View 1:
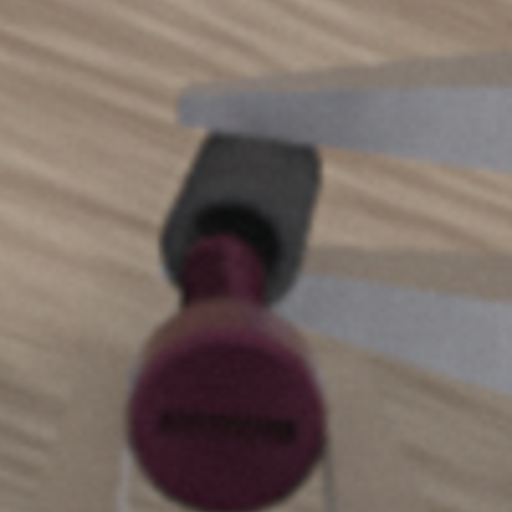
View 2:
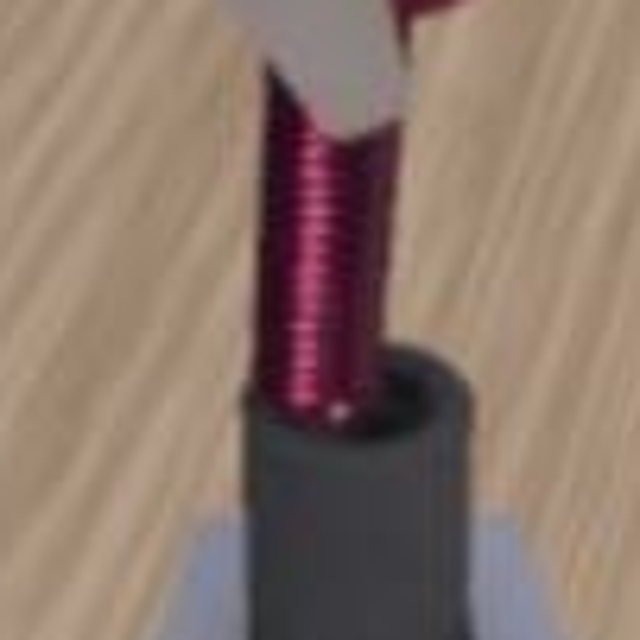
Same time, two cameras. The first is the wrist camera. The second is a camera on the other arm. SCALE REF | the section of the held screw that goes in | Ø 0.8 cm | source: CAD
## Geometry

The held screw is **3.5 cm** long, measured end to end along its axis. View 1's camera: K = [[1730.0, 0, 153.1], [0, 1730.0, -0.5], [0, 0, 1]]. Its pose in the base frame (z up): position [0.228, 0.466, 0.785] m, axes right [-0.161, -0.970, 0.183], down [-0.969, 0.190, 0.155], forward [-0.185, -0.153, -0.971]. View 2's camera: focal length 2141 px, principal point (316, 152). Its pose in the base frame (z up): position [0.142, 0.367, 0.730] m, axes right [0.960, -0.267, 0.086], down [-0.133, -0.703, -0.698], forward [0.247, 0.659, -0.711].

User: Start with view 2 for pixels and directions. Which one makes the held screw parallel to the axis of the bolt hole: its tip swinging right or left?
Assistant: Right
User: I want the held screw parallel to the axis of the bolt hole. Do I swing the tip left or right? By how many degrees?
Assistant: 4° right
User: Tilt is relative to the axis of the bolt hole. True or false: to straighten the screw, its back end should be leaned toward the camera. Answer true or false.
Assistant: false
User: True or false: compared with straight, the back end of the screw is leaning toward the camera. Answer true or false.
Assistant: true
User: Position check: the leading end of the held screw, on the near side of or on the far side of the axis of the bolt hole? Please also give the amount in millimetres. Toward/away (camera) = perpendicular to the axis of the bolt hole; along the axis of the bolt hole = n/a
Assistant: 0 mm
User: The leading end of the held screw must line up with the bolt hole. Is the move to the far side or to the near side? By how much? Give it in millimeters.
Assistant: 0 mm
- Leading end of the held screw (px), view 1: (221, 276)
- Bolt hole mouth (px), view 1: (230, 250)
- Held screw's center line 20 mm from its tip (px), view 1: (224, 354)
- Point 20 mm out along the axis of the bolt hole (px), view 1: (200, 335)
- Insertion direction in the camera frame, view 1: [0.17, -0.21, 0.96]
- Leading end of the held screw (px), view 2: (314, 378)
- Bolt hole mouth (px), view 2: (356, 393)
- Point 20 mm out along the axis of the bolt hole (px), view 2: (354, 79)
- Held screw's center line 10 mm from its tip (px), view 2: (324, 240)
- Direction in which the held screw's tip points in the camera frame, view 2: [-0.06, 0.83, 0.55]
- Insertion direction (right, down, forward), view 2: [0.01, 0.90, 0.43]
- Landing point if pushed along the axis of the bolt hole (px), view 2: (314, 389)
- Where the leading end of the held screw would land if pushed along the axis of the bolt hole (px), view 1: (222, 273)
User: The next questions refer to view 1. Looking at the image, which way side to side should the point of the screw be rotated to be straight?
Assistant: Right
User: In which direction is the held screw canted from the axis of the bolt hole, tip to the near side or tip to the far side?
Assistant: Far side
